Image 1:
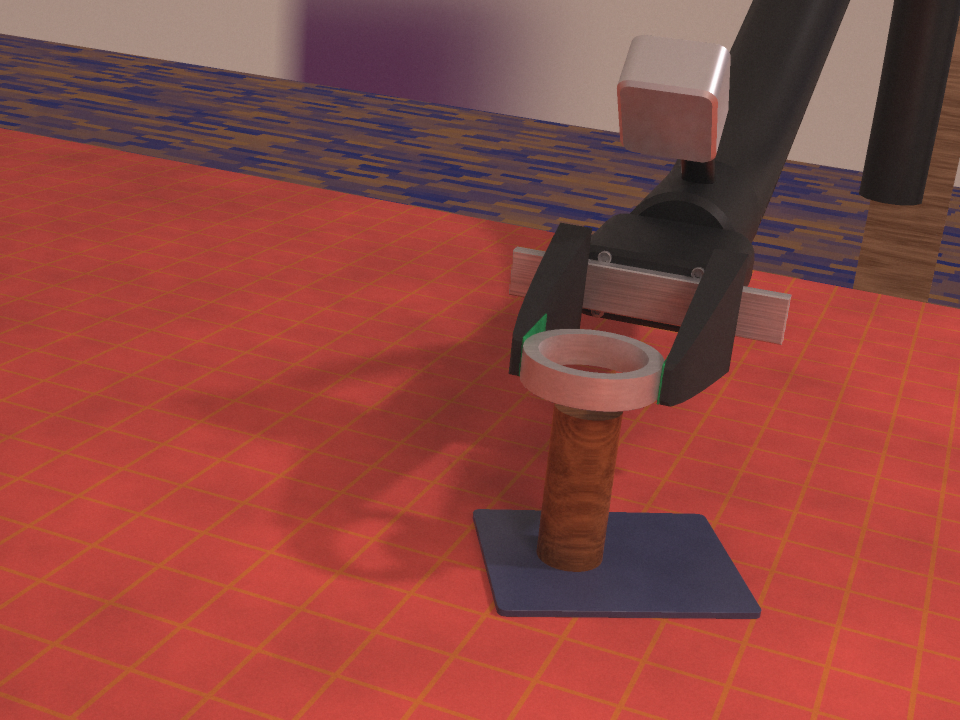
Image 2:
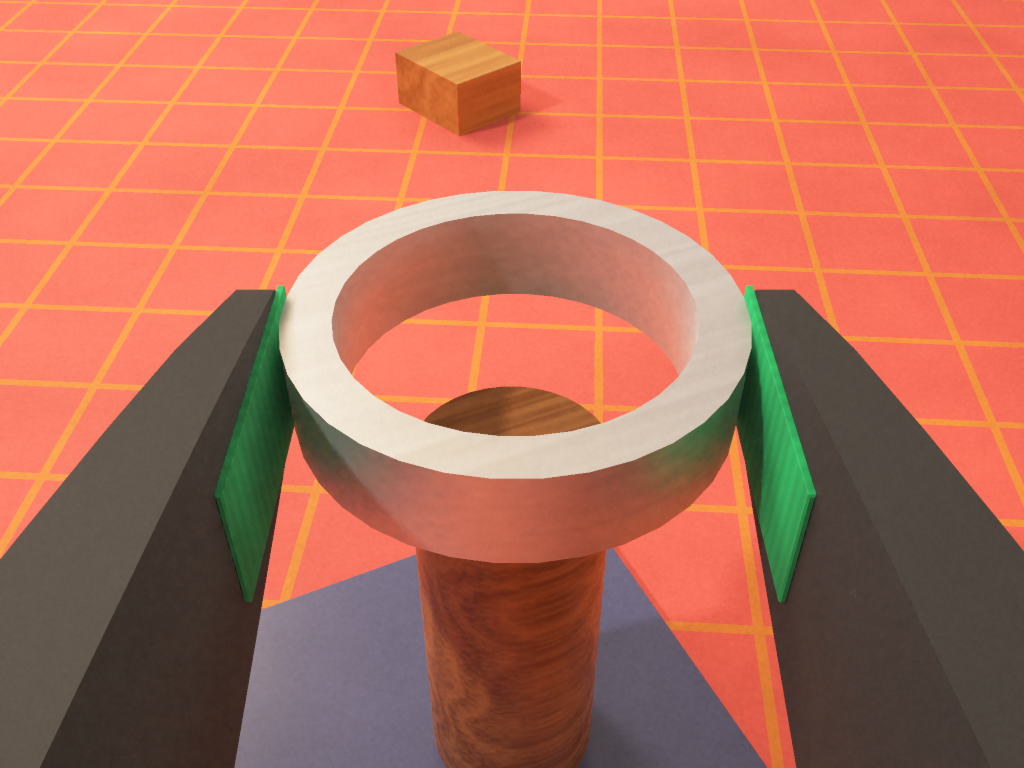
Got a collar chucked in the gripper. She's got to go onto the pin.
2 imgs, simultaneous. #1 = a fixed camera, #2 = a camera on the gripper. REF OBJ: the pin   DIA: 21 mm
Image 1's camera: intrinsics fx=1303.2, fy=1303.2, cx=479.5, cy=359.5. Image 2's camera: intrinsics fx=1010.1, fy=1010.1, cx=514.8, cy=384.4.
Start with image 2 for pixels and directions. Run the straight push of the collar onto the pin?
Yes. It's lined up and straight, so guide it straight on.
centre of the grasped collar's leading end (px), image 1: x=589, y=384
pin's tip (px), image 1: x=588, y=406
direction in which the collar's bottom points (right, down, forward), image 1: [-0.09, 0.93, 0.35]
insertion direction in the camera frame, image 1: [-0.09, 0.93, 0.35]
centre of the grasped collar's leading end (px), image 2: x=515, y=393
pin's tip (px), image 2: x=510, y=454
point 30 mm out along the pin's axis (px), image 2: x=509, y=194
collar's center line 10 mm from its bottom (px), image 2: x=515, y=311
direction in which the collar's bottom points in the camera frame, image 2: [0.00, 0.75, 0.66]
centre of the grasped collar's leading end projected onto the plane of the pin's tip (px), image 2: x=515, y=448
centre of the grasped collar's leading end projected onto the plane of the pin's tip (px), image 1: x=586, y=407
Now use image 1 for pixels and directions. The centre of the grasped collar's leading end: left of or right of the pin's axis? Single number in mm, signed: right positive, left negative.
-0.6
